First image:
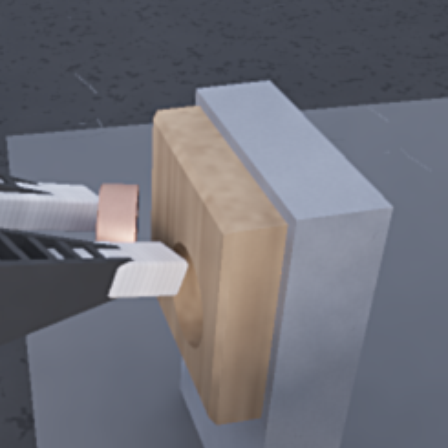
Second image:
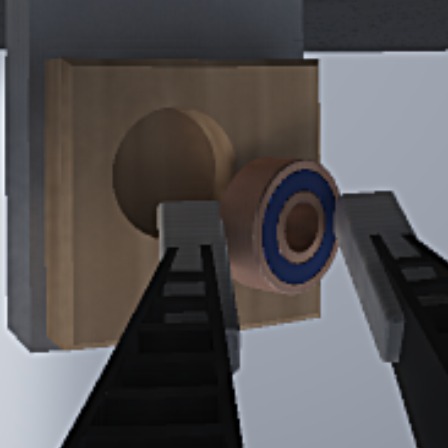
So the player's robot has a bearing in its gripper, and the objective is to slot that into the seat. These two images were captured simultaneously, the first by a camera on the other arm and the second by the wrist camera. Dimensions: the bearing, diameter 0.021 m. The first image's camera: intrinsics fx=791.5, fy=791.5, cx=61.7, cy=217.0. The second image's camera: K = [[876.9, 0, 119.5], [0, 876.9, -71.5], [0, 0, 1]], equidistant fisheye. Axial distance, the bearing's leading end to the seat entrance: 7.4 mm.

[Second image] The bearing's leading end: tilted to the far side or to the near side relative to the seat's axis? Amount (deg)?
17 degrees to the near side

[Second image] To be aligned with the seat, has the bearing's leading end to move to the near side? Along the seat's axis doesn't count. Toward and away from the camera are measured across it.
yes

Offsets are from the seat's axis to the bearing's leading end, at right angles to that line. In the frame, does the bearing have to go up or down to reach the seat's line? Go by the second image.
It has to go up in the frame.

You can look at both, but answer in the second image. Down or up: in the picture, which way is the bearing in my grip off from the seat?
down
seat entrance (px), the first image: (185, 295)
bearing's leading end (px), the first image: (136, 235)
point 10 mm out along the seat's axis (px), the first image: (137, 302)
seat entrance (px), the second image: (176, 173)
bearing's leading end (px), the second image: (265, 222)
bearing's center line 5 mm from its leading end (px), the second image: (288, 225)
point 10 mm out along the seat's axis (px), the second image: (204, 178)
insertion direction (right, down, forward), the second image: [-0.35, 0.18, 0.92]
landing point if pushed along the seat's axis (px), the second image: (242, 217)
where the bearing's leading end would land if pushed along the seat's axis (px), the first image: (170, 230)

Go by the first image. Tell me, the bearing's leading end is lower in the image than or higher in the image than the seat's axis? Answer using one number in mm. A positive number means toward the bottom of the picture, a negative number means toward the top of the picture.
-13.5

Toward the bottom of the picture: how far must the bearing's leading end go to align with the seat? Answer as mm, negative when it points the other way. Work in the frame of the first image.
+13.5
